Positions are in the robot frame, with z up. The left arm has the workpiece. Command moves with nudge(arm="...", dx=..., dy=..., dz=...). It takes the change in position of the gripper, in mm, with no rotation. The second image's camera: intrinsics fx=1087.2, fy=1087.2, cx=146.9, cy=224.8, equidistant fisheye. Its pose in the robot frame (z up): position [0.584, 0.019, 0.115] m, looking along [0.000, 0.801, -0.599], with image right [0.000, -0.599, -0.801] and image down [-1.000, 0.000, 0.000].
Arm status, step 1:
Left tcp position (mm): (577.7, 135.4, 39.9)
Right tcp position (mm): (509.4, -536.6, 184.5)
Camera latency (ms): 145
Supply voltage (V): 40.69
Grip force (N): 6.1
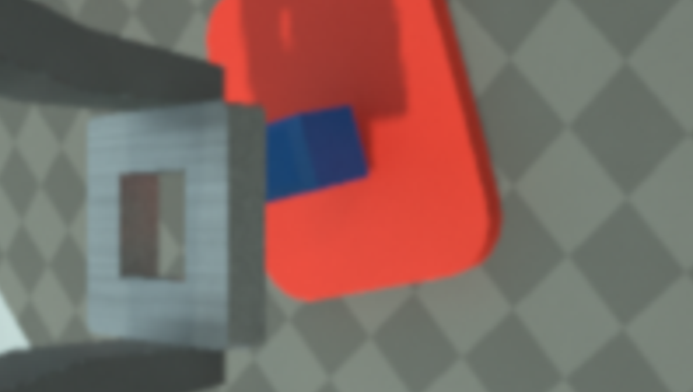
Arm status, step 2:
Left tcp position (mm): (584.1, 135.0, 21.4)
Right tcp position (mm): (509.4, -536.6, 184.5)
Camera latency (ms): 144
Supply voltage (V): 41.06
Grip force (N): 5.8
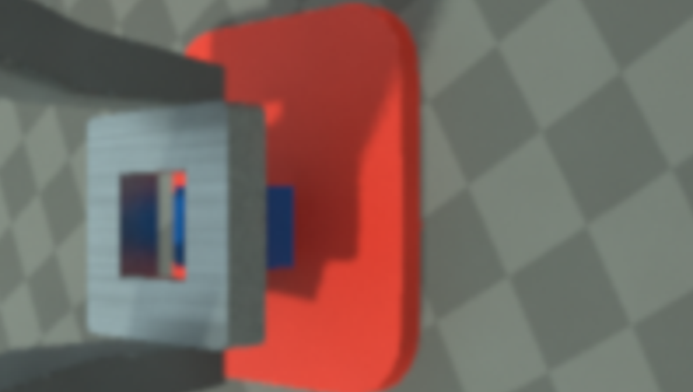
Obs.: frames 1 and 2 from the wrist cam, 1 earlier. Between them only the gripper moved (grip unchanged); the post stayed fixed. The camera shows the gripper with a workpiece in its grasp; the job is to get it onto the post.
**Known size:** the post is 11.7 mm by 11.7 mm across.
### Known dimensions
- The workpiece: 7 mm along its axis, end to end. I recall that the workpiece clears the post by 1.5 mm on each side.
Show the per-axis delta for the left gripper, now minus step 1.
(6.4, -0.4, -18.5)

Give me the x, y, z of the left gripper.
(584.1, 135.0, 21.4)

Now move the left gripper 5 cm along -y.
nudge(arm="left", dx=0.0, dy=-50.0, dz=0.0)
